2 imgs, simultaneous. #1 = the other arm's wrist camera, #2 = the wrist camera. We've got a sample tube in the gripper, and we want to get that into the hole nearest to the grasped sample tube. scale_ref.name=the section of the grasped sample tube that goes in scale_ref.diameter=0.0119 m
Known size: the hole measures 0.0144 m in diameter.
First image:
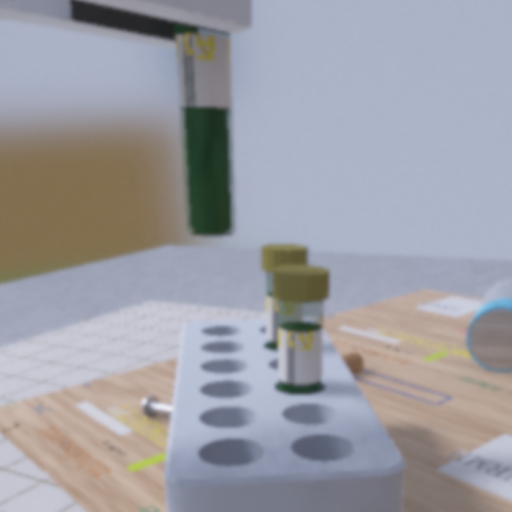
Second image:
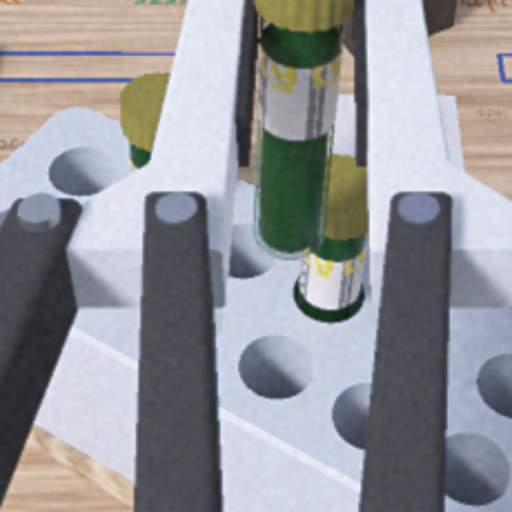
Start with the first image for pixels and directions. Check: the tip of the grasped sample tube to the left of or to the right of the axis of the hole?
left
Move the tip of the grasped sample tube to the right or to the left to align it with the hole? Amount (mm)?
right, 2.5 mm
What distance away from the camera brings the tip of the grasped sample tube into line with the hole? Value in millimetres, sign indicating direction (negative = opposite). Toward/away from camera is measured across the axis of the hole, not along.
+1.6
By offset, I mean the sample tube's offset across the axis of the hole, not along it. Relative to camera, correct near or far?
Far
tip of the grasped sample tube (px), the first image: [211, 233]
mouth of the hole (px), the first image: [226, 388]
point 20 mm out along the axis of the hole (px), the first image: [224, 316]
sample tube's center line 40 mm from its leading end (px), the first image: [203, 51]
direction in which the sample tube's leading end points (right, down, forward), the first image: [-0.03, 0.93, 0.36]
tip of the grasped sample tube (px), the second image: [288, 234]
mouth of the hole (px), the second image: [276, 366]
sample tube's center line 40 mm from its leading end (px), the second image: [300, 54]
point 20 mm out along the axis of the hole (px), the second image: [281, 300]
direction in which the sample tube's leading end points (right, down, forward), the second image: [-0.07, 0.75, 0.66]
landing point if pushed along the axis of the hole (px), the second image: [277, 379]
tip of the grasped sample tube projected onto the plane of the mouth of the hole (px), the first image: [217, 391]
